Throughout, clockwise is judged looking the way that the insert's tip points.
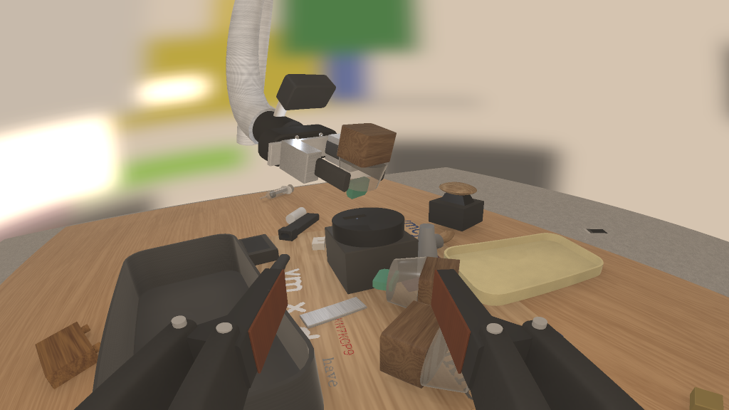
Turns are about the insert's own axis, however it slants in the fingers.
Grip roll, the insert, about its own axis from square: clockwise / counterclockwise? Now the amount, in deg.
0.0 deg
